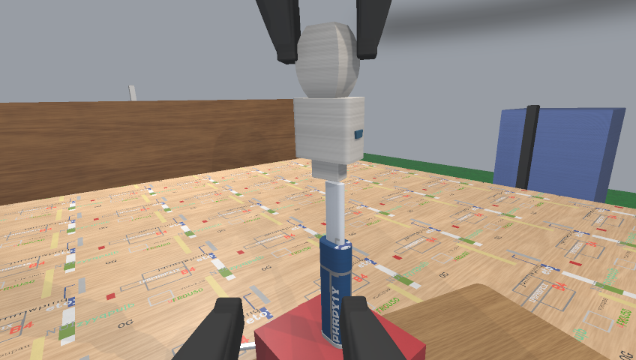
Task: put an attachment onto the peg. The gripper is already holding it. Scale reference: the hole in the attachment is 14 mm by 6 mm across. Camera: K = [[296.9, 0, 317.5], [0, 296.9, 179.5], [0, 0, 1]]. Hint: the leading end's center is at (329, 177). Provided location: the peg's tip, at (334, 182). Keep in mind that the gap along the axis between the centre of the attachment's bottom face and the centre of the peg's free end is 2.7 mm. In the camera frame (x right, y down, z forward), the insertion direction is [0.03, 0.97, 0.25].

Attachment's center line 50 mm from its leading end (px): (327, 79)
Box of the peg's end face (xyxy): [325, 180, 344, 185]
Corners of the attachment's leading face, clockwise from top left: (311, 177), (321, 173), (347, 177), (338, 182)
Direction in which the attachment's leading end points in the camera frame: [0.02, 0.95, 0.31]
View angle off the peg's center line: 75°
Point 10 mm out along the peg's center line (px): (334, 164)
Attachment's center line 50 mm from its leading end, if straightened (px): (327, 80)
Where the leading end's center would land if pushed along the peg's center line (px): (329, 182)

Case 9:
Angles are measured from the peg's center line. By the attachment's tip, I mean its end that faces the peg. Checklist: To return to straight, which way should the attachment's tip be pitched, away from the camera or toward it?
The tip should be pitched 4° toward the camera.

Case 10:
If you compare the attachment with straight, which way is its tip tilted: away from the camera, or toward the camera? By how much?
Away from the camera, 4 degrees

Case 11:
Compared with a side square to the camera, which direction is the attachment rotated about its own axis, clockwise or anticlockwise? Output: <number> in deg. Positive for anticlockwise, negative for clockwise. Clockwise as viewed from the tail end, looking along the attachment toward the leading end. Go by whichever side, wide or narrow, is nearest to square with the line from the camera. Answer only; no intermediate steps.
-34

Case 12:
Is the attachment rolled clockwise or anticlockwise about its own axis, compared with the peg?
Anticlockwise

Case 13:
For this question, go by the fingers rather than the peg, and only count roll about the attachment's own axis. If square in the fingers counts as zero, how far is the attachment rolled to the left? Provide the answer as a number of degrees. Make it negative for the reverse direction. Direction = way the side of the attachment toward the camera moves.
27
